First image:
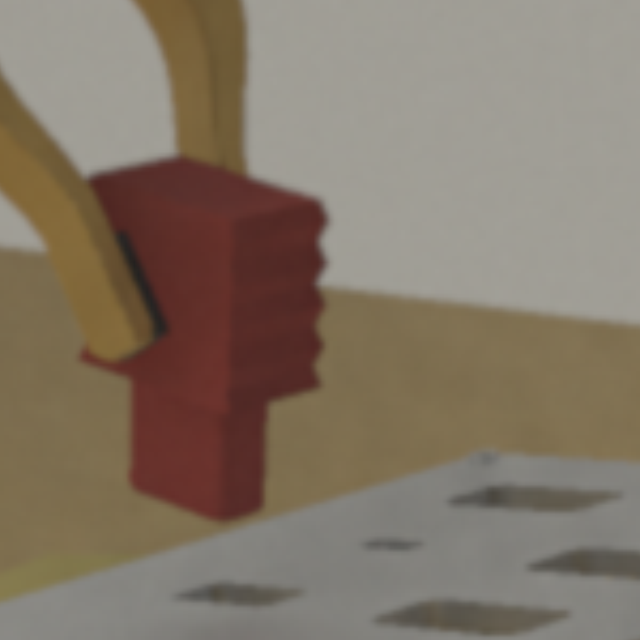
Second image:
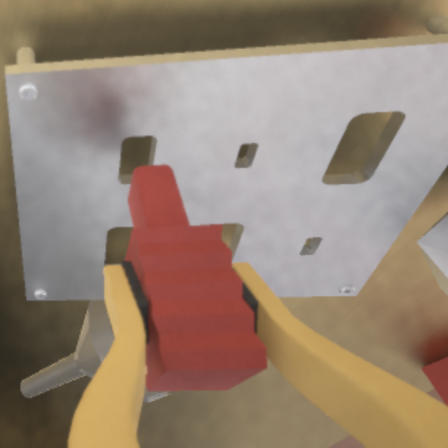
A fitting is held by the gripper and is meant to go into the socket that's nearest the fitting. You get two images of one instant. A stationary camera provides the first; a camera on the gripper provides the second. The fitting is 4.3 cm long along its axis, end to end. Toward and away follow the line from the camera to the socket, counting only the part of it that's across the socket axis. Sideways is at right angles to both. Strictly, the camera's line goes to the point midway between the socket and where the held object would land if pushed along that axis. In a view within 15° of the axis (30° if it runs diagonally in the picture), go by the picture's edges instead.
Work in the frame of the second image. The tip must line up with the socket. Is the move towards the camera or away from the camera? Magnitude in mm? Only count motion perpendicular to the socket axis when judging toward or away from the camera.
5 mm away
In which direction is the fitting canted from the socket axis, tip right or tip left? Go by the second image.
right
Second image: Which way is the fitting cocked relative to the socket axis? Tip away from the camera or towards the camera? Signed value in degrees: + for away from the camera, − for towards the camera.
-13.0
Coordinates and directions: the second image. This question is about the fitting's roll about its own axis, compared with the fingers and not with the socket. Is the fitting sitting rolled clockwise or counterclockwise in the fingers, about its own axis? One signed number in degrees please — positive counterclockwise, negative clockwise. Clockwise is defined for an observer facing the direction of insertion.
1.8
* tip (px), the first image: (196, 499)
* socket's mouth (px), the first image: (239, 594)
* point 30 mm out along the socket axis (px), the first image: (208, 374)
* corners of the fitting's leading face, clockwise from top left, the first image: (125, 488), (171, 474), (267, 510), (221, 524)
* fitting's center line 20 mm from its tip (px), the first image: (200, 356)
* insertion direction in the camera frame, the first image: [0.10, 0.95, 0.30]
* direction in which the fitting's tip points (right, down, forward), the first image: [-0.09, 0.90, 0.43]
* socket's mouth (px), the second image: (136, 161)
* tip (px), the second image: (148, 183)
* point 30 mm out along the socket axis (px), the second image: (167, 254)
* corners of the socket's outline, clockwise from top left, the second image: (122, 137), (158, 135), (150, 183), (117, 184)
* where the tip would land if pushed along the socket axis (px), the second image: (136, 148)
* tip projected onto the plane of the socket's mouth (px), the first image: (210, 593)
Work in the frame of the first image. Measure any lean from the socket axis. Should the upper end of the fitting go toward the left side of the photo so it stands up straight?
Yes
